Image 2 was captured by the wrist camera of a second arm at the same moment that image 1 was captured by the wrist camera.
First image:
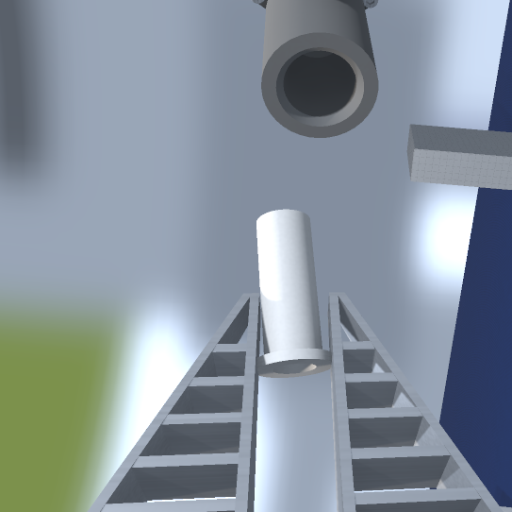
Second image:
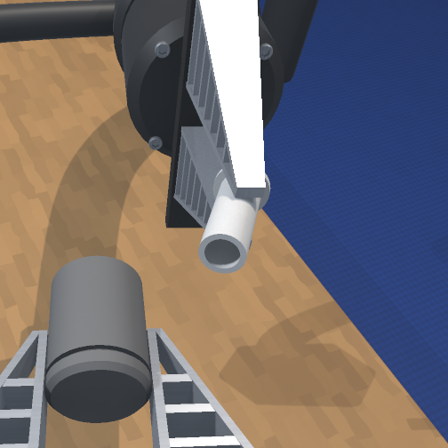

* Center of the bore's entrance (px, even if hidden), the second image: (97, 289)
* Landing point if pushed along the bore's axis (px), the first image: (283, 209)
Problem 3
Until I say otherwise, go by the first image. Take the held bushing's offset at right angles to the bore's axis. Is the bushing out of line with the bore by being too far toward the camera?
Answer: No
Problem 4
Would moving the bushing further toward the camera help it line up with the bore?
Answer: Yes
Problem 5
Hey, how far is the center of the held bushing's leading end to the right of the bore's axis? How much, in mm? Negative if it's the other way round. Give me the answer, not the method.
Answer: -7.9
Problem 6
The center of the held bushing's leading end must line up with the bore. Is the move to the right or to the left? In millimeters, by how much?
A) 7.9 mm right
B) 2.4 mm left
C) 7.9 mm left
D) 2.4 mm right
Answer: A
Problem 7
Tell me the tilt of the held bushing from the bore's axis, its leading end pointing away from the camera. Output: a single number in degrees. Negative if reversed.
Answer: -20
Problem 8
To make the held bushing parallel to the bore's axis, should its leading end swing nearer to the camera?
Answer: No
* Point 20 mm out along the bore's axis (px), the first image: (324, 154)
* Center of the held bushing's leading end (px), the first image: (283, 222)
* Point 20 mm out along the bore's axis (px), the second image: (96, 235)
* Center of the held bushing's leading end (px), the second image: (222, 254)
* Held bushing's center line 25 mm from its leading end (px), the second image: (237, 200)
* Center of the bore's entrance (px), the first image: (320, 89)
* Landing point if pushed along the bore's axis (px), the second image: (225, 265)
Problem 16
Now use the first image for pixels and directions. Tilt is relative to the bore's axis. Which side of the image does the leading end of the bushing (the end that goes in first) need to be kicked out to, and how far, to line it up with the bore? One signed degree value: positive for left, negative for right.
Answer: -4°
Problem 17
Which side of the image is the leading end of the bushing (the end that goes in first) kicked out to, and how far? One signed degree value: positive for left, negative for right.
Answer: 4°
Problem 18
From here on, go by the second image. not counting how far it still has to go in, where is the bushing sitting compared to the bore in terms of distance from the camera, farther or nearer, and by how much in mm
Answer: nearer, 2.4 mm
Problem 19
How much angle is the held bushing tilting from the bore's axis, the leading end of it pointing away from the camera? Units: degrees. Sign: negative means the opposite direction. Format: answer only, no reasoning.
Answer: -8
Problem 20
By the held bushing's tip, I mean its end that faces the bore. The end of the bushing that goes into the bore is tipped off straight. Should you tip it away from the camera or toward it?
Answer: away
